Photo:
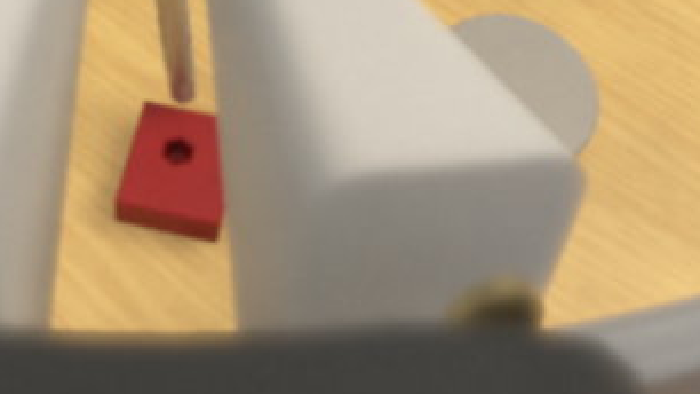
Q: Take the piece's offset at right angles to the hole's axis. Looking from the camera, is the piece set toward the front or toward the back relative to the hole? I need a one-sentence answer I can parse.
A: It is set toward the back.
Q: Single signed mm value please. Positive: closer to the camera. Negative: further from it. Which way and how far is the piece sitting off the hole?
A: -15.3
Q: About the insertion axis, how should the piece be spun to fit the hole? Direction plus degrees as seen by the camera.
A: CW 13°
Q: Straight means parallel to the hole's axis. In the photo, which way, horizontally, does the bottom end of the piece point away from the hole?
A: Right
